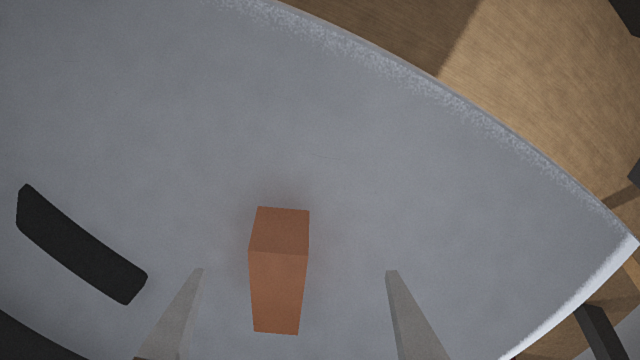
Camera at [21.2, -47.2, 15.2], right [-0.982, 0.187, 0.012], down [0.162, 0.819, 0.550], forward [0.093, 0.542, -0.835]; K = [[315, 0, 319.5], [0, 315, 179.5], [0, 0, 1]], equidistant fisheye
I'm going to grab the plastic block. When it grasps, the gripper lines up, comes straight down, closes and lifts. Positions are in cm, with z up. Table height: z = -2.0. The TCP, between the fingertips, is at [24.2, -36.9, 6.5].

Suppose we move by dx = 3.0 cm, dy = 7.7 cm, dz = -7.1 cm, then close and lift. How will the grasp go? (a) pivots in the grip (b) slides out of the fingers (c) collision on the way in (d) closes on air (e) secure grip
e
